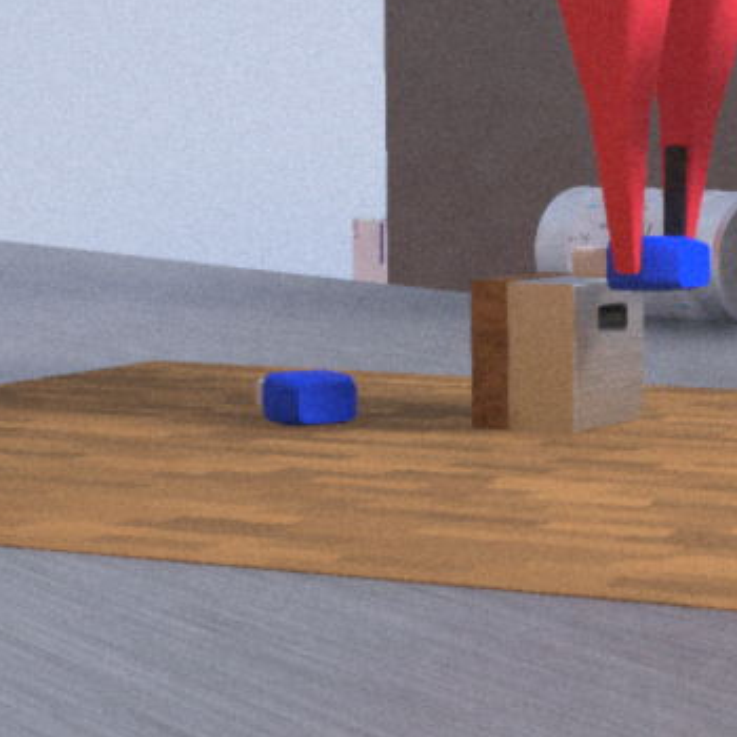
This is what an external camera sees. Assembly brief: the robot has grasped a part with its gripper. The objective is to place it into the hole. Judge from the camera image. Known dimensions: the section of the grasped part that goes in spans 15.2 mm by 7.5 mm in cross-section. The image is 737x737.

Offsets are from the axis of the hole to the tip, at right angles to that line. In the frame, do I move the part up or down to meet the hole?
down
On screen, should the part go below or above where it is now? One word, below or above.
below
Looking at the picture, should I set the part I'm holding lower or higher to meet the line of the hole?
lower
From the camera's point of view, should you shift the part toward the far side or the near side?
The far side
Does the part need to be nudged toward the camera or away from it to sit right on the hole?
Away from it
